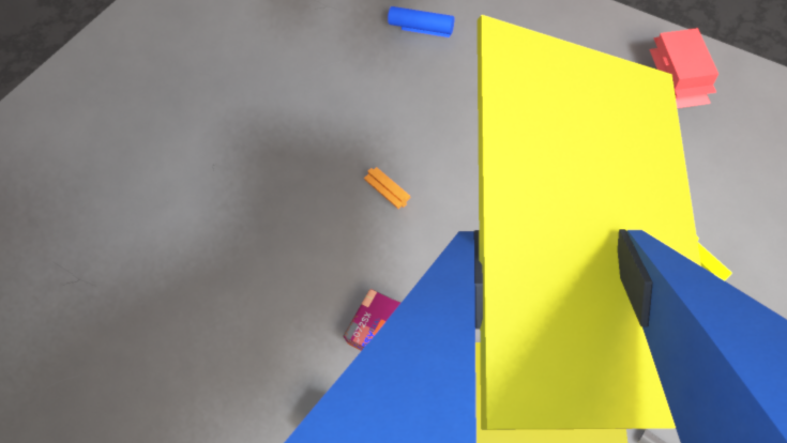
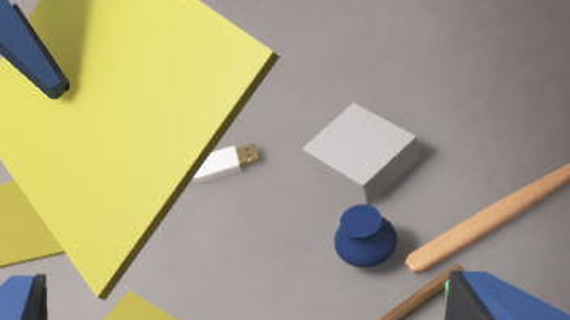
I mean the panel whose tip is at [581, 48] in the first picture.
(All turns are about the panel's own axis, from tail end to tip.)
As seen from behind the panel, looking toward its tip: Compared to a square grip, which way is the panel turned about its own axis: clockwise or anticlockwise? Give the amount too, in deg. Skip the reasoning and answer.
27.4 deg clockwise
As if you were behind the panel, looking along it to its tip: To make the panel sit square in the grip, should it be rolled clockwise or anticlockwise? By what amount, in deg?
27.4 deg anticlockwise
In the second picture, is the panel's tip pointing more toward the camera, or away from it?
toward
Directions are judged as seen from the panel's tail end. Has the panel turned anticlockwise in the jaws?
no
